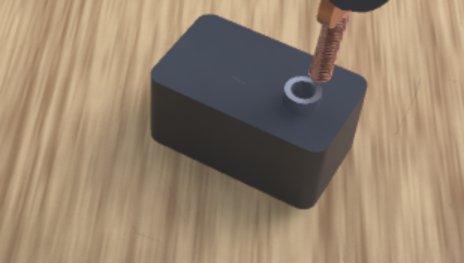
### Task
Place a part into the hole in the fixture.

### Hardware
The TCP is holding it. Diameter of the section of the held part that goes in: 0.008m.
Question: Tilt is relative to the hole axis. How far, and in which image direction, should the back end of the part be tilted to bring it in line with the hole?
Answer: 4.1° to the left
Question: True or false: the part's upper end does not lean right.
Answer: false
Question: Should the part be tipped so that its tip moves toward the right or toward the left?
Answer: Its tip should move toward the right.
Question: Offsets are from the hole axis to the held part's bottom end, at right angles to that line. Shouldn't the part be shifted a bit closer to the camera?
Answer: Yes
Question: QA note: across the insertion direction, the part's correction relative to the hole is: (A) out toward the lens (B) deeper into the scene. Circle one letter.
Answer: A
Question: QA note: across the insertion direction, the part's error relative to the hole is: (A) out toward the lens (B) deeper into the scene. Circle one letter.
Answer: B
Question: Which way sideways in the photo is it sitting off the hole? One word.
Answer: right
